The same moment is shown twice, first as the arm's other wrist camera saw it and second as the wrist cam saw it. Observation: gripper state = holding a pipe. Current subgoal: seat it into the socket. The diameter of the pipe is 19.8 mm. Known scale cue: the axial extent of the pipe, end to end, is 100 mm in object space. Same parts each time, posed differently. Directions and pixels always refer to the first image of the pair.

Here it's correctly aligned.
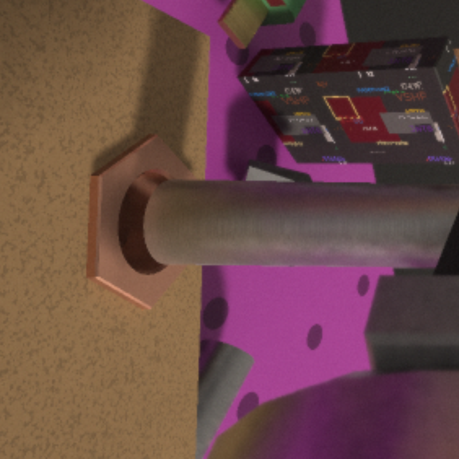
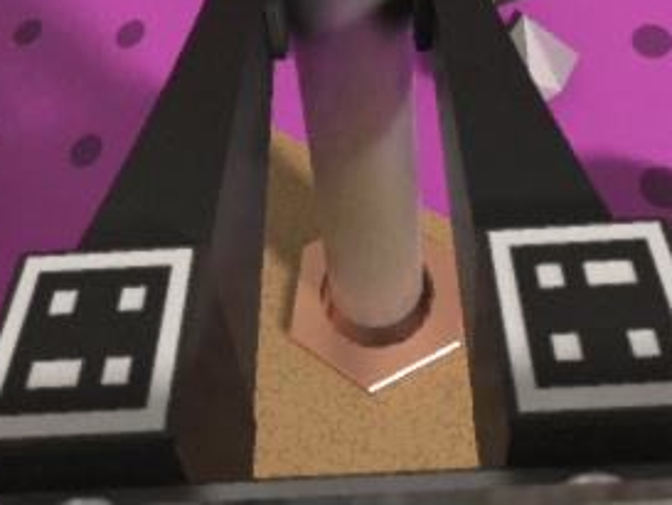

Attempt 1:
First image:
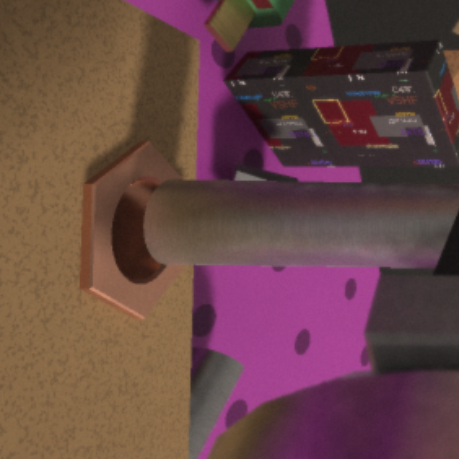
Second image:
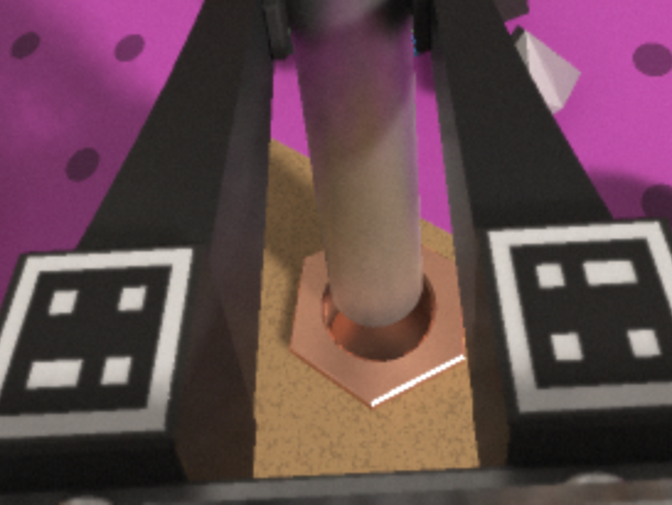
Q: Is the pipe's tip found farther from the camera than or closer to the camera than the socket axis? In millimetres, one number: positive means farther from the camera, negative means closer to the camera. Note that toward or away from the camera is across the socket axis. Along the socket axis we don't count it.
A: 1.8

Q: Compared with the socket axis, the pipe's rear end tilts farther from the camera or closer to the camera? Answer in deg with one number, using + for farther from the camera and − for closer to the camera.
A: -2.1
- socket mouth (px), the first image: (147, 229)
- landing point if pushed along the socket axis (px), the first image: (153, 221)

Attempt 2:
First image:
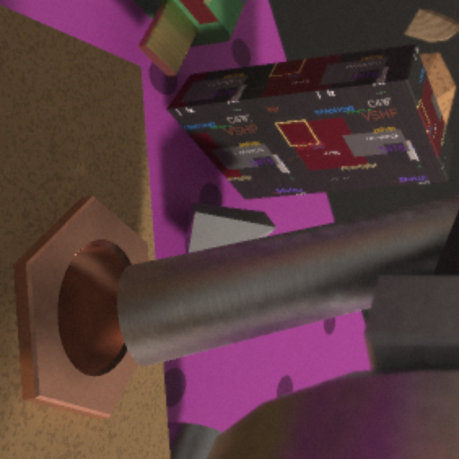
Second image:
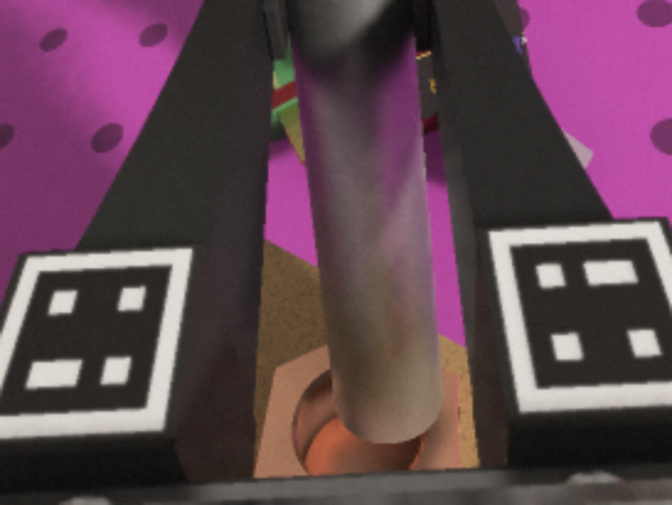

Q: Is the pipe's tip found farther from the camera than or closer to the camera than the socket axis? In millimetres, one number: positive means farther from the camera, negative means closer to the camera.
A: 5.7

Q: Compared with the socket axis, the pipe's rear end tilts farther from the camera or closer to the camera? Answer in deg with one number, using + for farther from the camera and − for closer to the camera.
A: 6.8
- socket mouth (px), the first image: (103, 306)
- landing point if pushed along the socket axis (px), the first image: (120, 316)

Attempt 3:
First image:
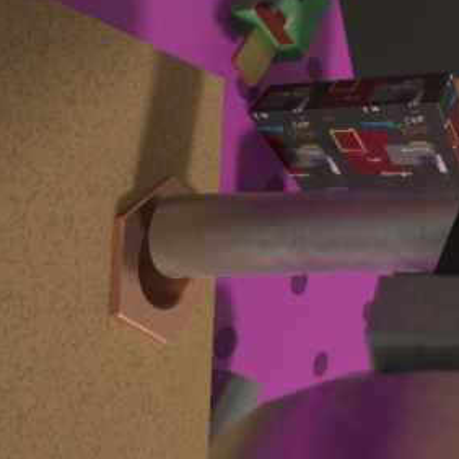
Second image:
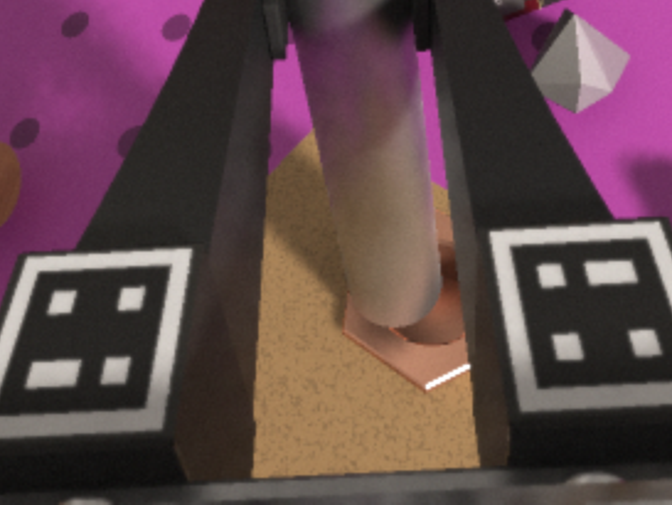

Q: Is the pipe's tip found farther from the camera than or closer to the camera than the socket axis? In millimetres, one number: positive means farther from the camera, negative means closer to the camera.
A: -5.0

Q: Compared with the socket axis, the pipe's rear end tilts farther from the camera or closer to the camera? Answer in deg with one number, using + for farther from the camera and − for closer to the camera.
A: -1.3
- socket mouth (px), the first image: (171, 258)
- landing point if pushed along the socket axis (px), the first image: (161, 235)
